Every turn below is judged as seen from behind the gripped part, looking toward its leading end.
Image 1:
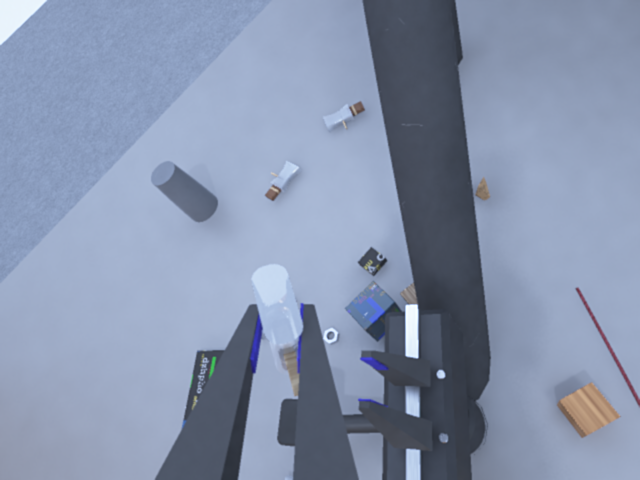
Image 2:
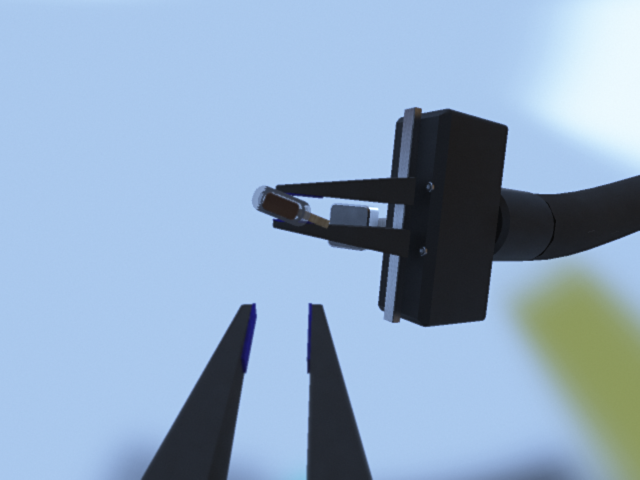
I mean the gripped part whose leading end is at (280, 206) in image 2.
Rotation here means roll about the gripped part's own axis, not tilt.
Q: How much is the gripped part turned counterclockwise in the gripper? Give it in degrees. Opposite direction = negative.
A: 17

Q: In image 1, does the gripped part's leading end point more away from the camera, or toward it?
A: Away
